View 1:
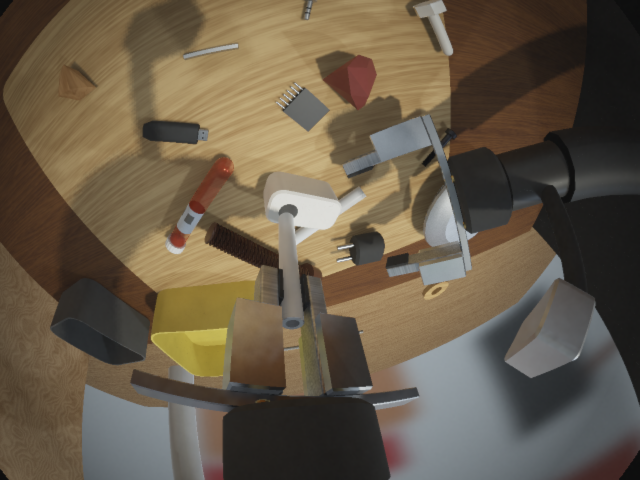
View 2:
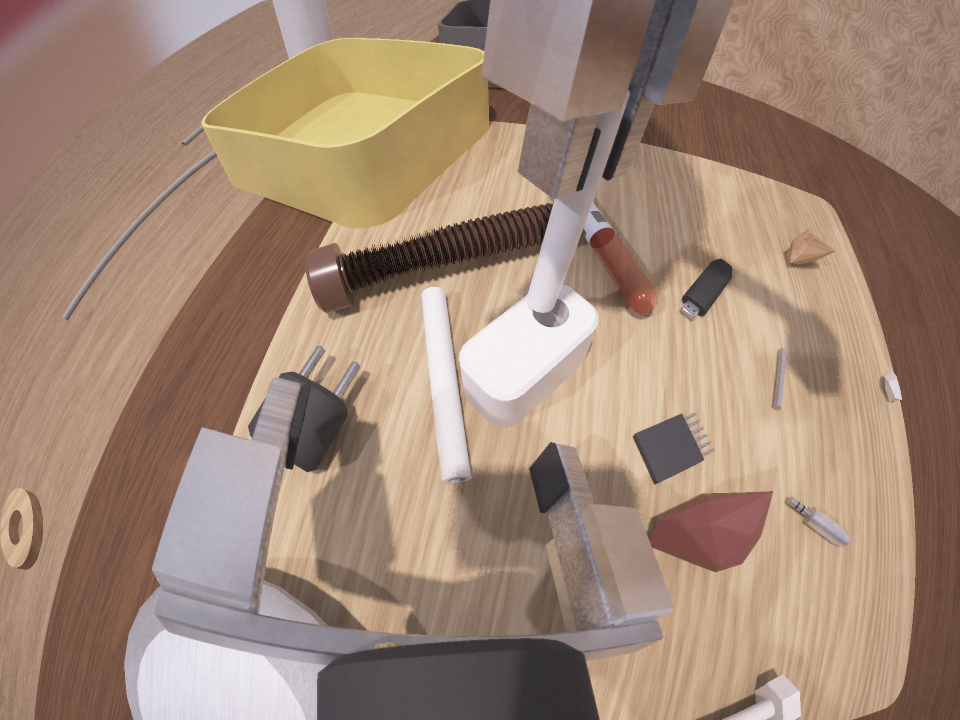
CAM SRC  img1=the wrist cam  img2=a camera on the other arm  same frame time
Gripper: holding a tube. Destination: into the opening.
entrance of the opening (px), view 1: (288, 212)
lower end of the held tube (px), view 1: (286, 219)
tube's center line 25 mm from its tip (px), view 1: (287, 240)
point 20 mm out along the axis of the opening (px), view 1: (292, 230)
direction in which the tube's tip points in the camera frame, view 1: [-0.12, -0.63, 0.77]
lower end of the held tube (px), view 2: (540, 301)
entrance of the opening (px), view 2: (550, 311)
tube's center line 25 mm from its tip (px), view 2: (556, 254)
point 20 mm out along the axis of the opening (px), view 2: (557, 277)
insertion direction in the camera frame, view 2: [0.03, 0.46, 0.89]
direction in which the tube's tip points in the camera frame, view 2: [-0.09, 0.51, 0.86]
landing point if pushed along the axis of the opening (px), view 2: (540, 302)
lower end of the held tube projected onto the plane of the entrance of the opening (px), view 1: (285, 218)
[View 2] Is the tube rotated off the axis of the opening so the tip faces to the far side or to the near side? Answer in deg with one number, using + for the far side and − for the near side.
-5
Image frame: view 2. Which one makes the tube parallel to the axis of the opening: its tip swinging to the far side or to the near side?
far side
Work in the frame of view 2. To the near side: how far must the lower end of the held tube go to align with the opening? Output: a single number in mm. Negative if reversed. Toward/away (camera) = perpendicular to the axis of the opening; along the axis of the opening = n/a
3.3
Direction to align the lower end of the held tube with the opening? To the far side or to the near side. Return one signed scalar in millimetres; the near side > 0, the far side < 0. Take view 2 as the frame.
3.3
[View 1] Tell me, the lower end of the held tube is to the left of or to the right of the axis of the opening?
left
